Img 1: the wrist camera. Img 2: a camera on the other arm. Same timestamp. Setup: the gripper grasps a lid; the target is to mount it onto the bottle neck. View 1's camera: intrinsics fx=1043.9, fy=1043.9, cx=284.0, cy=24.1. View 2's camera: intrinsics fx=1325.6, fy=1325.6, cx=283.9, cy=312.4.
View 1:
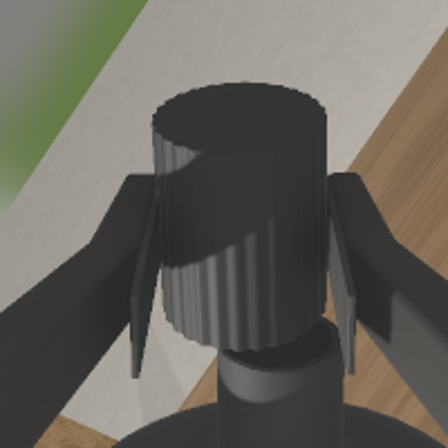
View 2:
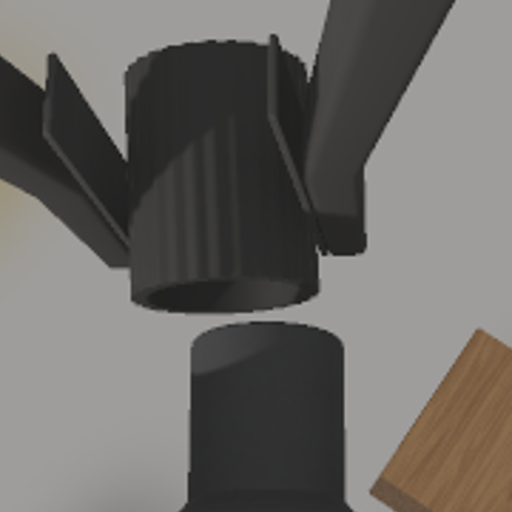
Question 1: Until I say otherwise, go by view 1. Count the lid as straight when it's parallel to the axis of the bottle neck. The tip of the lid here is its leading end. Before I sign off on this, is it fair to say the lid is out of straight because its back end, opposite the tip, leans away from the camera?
No
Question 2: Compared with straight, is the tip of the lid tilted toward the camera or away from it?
The tip is tilted 8.0° away from the camera.
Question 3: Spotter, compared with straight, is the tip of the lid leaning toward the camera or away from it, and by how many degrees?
Away from the camera, 8.0°
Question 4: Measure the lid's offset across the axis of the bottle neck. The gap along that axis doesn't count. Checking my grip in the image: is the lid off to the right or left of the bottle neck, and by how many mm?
Left, 5.0 mm
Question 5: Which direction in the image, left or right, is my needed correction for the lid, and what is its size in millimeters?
Right, 5.0 mm
